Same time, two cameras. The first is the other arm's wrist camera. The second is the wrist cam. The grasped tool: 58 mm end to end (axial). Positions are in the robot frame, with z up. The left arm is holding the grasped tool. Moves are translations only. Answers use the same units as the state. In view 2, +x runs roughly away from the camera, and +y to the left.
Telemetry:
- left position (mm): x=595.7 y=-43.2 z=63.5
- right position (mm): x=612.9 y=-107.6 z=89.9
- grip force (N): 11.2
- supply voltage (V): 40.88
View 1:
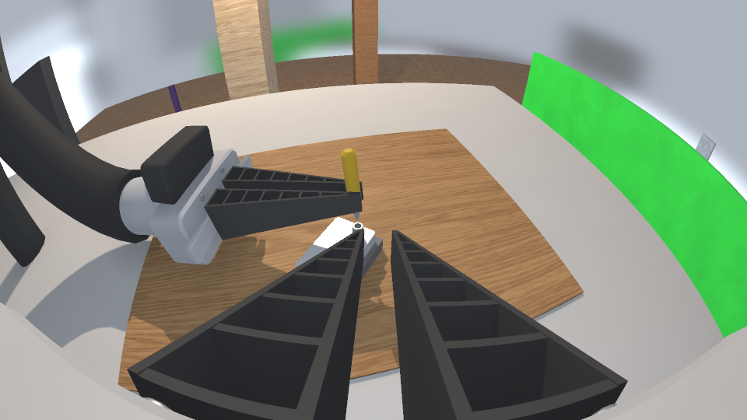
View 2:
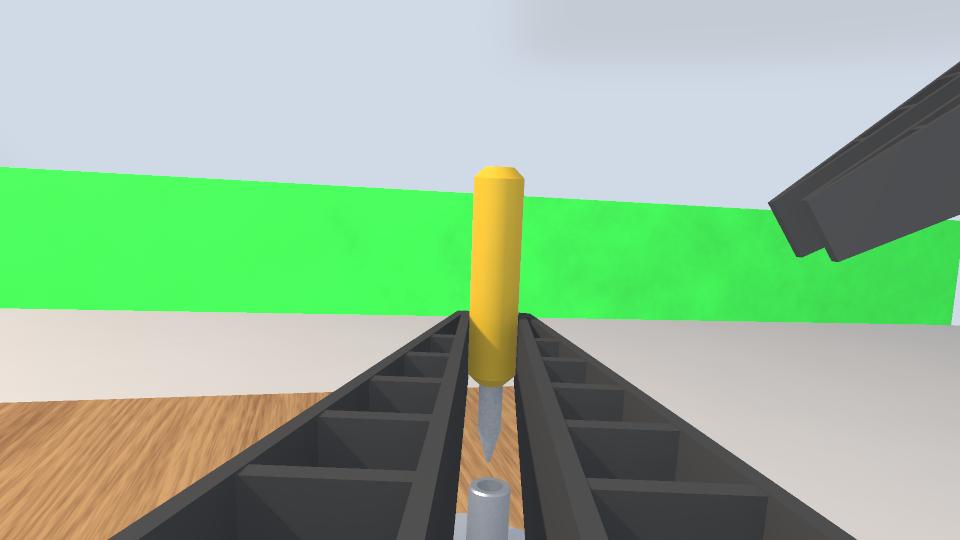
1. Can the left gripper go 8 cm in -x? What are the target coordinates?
x=515.7 y=-43.2 z=63.5
